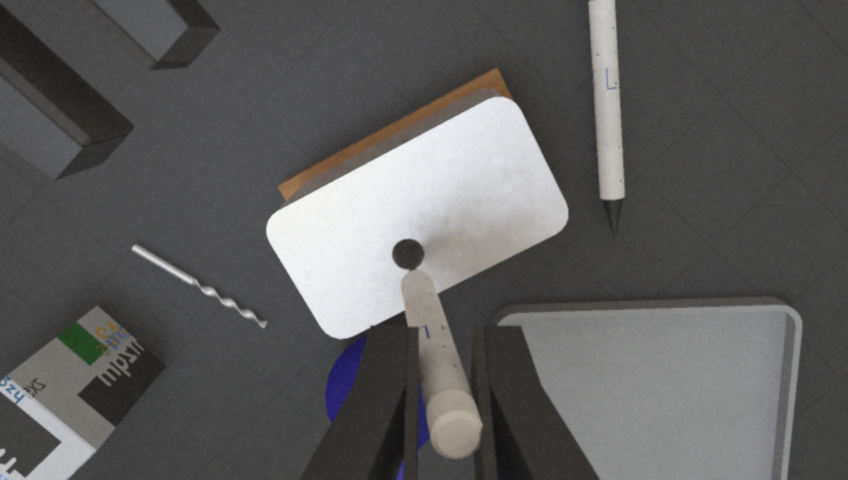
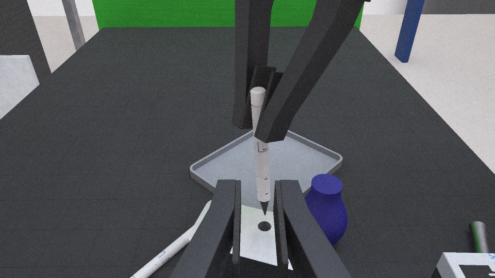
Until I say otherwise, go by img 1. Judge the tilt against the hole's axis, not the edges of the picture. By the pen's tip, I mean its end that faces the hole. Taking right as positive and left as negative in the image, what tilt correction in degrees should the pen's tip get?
6°

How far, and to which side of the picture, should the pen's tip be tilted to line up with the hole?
6° to the right

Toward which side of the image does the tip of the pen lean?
Left

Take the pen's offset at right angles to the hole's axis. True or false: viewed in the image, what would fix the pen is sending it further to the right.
False

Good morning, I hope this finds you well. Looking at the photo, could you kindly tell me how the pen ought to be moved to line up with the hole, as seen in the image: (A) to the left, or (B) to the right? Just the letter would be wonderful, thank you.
A

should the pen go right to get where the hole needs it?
no

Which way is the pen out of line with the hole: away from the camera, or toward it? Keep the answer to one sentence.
It is out of line away from the camera.

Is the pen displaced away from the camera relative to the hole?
Yes
